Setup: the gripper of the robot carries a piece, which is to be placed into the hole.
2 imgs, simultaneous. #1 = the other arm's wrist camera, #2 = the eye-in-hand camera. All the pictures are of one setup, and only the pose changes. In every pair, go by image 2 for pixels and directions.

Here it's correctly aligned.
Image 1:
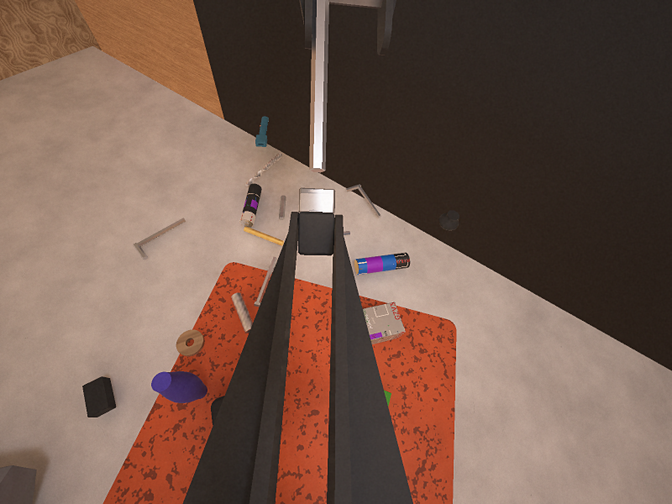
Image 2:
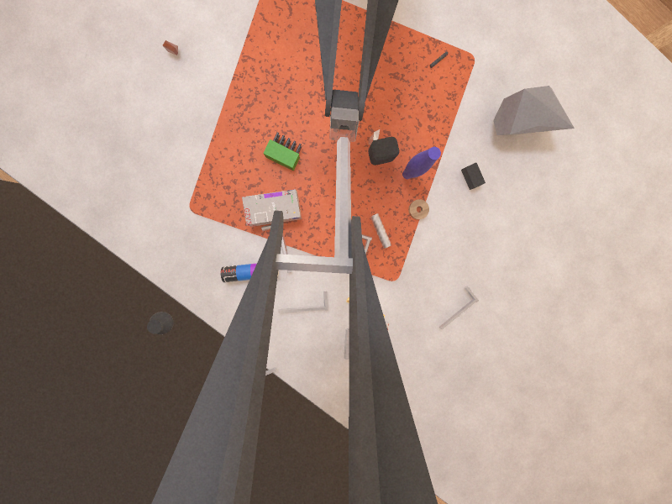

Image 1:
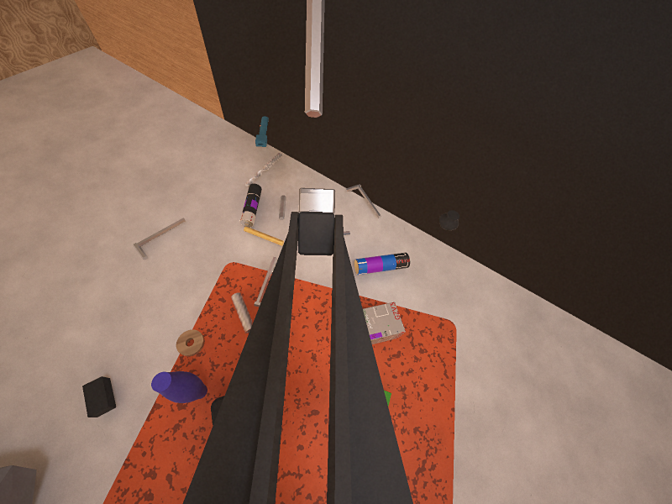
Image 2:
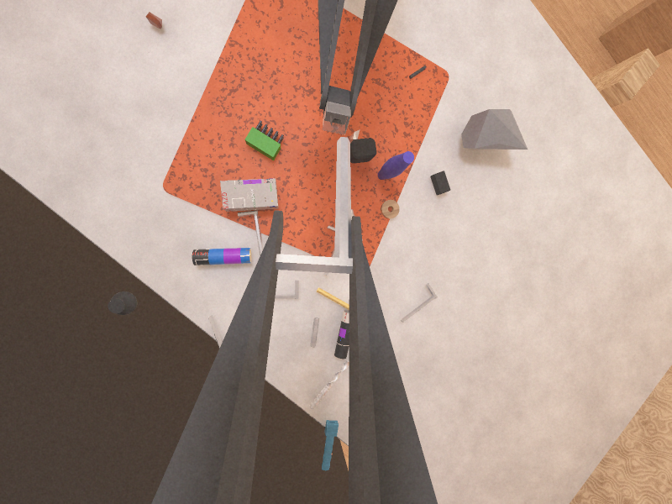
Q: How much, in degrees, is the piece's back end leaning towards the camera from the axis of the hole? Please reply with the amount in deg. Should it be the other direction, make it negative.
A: 0
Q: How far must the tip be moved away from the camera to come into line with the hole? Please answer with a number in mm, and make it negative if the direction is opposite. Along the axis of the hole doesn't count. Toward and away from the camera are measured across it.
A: 8.2
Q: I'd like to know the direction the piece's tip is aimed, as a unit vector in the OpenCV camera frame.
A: [0.02, -0.86, 0.51]
